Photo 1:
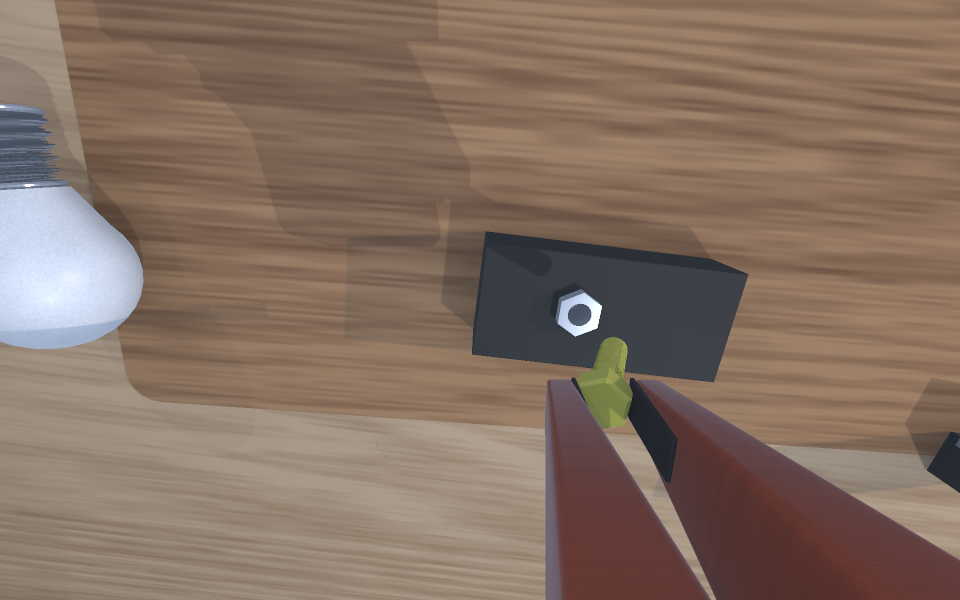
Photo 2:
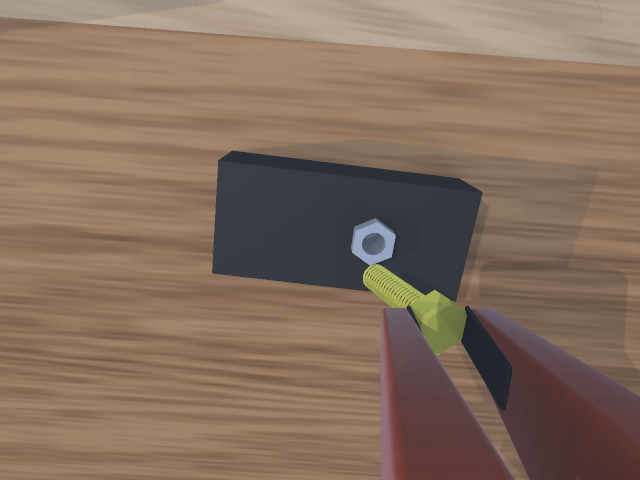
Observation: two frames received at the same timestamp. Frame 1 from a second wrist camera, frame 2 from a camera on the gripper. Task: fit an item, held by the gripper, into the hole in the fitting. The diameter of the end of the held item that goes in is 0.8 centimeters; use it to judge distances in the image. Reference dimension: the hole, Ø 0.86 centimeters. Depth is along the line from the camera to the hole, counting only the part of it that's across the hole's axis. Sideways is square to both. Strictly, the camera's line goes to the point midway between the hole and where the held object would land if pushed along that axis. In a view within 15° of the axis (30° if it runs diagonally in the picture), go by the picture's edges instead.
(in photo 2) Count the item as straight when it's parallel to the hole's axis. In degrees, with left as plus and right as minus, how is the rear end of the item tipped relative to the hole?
-20°
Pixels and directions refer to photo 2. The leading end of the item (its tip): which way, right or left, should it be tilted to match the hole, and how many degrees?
Right, 20°
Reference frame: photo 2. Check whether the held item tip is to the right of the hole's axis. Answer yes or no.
no
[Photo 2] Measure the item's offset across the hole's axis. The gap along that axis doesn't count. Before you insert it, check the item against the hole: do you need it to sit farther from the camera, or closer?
Farther
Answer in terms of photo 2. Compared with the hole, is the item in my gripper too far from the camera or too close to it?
It's too close to the camera.
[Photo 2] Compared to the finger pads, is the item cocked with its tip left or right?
left
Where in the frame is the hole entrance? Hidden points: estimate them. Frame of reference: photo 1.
(579, 315)
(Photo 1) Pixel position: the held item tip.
(613, 348)
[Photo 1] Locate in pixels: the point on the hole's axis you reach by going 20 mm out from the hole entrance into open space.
(593, 336)
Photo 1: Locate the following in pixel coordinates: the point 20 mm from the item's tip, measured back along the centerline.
(606, 379)
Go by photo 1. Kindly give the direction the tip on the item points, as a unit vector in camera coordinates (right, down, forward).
[0.38, -0.29, 0.88]
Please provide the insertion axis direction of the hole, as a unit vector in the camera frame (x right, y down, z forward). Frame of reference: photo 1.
[0.01, -0.30, 0.95]
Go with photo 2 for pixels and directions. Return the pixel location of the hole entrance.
(373, 244)
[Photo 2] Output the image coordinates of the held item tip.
(374, 276)
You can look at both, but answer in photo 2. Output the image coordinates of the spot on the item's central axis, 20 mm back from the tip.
(411, 304)
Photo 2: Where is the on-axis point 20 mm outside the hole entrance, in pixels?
(381, 265)
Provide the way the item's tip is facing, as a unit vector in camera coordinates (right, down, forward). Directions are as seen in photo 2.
[-0.36, -0.27, 0.90]
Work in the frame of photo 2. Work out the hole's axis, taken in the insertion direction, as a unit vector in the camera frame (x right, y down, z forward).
[0.01, -0.30, 0.95]
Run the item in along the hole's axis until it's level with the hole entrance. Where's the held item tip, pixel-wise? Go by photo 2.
(363, 243)
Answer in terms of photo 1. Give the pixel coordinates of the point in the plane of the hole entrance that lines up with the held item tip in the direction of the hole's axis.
(589, 315)
